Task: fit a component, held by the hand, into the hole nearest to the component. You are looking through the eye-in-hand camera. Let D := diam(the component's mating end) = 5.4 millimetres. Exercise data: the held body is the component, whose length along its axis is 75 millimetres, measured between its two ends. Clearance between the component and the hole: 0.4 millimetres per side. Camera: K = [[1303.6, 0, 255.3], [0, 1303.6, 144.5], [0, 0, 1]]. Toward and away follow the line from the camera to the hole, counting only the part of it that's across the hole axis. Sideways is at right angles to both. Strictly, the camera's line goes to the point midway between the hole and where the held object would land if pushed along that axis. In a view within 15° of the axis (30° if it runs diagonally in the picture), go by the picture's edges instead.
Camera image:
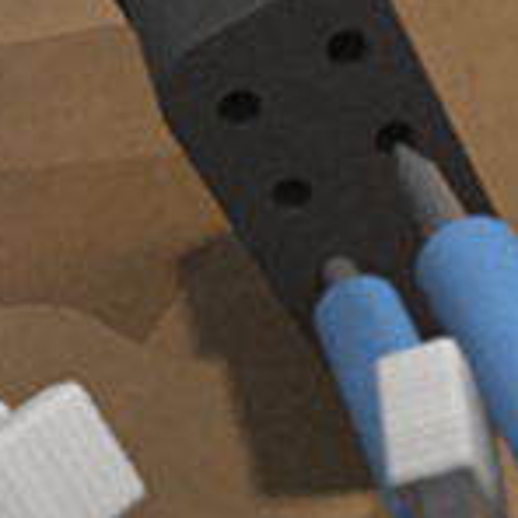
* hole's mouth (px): [394, 139]
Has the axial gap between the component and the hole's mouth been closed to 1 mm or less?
no
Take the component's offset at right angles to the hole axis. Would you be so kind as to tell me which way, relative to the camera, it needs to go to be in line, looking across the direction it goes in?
Away from the camera
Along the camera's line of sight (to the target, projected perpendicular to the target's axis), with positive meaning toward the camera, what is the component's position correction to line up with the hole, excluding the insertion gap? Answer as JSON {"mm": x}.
{"mm": -4.6}
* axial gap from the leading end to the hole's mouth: 8.5 mm
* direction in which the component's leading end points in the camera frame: [-0.21, -0.50, 0.84]
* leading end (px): [398, 147]
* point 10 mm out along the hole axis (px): [416, 175]
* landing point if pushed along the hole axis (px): [380, 116]
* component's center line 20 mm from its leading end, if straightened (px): [447, 229]
